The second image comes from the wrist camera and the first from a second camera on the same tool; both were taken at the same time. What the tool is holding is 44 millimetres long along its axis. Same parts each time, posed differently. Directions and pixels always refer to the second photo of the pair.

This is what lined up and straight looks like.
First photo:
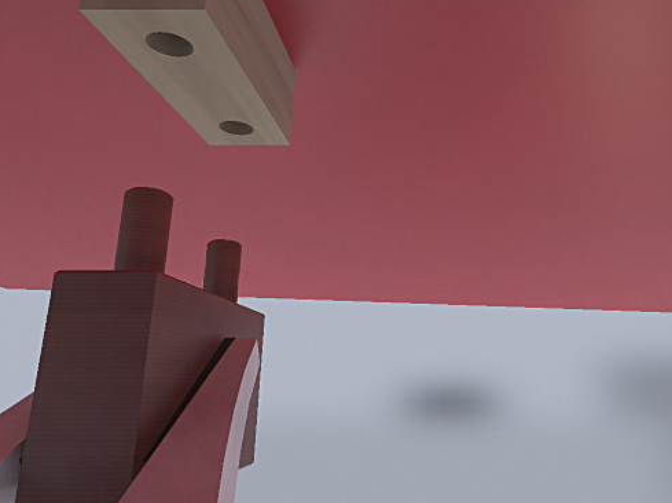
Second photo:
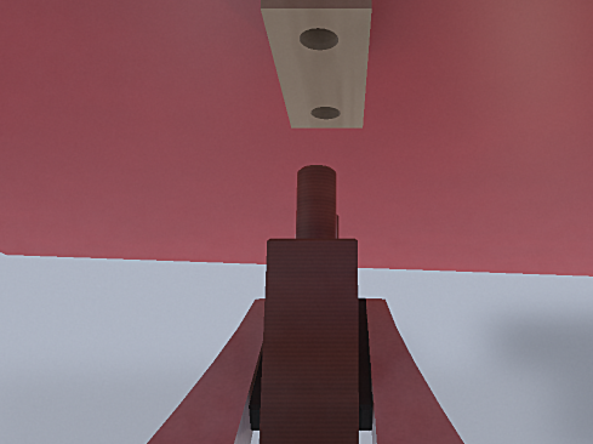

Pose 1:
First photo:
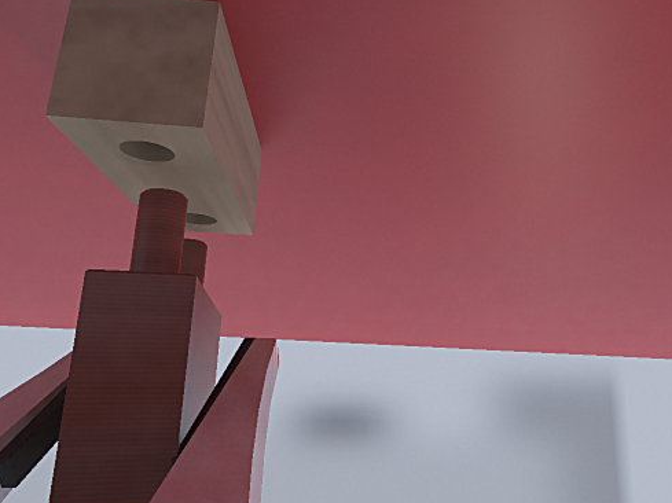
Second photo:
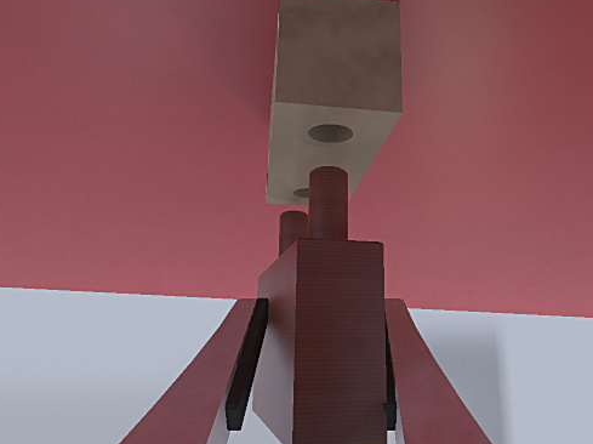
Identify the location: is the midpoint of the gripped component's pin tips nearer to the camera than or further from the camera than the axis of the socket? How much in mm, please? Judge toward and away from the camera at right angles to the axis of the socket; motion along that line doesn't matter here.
Further, 8 mm

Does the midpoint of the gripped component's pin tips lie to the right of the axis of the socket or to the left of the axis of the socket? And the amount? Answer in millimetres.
Left, 2 mm

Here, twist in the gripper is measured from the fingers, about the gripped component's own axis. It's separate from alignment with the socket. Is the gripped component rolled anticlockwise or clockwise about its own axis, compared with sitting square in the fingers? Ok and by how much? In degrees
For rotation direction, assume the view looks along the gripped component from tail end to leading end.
Clockwise, 16 degrees

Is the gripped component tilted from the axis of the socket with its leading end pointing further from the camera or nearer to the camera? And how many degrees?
Nearer, 2 degrees

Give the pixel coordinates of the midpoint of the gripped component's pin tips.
[309, 195]

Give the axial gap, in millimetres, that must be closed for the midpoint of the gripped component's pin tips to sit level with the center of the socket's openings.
3 mm

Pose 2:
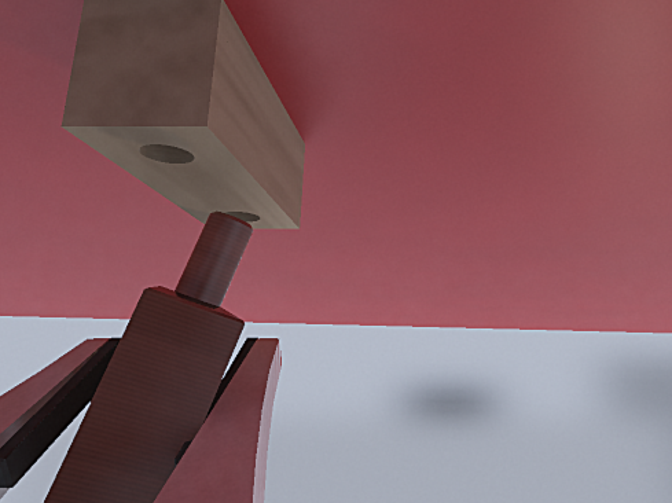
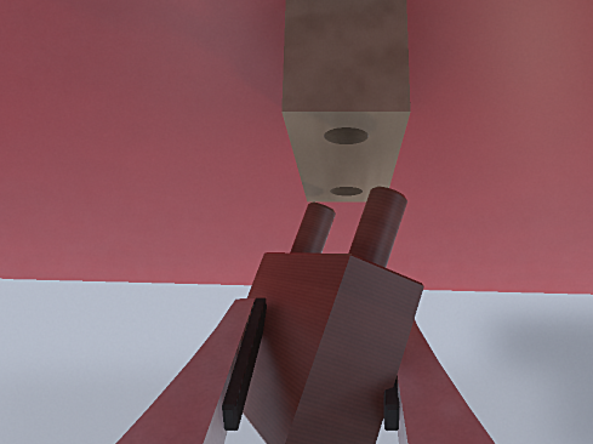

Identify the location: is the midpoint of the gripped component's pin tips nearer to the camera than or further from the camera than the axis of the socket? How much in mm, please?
Further, 6 mm

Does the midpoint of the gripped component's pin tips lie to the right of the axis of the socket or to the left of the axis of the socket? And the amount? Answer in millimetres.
Right, 1 mm

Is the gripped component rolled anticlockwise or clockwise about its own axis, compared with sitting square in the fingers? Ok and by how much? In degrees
Clockwise, 25 degrees

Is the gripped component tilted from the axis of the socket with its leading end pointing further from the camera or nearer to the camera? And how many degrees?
Nearer, 1 degree

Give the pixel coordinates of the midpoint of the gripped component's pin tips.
[351, 201]

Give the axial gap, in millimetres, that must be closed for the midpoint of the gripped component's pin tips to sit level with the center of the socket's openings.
5 mm
